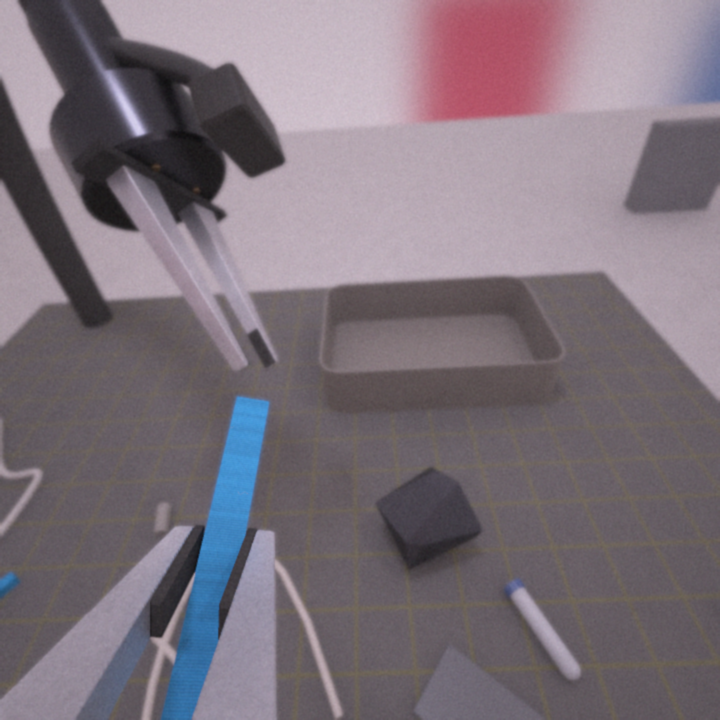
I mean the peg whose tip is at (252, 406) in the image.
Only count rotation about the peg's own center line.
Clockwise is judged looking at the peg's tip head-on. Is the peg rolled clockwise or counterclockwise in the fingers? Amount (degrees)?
Counterclockwise, 10°
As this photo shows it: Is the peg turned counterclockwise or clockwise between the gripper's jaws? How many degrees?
Clockwise, 10°
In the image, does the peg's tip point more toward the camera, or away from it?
Away
